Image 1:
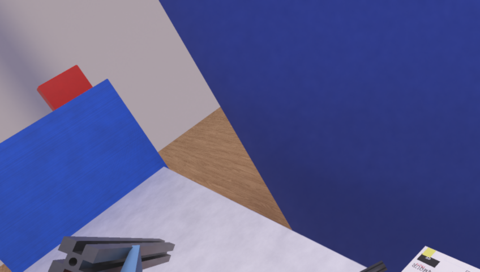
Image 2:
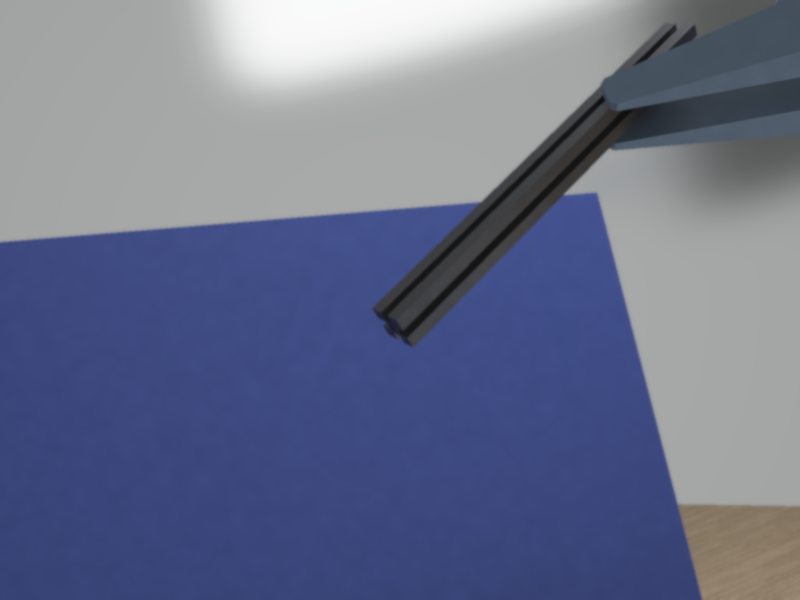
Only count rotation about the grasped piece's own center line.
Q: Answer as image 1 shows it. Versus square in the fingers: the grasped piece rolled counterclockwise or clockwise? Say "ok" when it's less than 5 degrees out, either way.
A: Clockwise
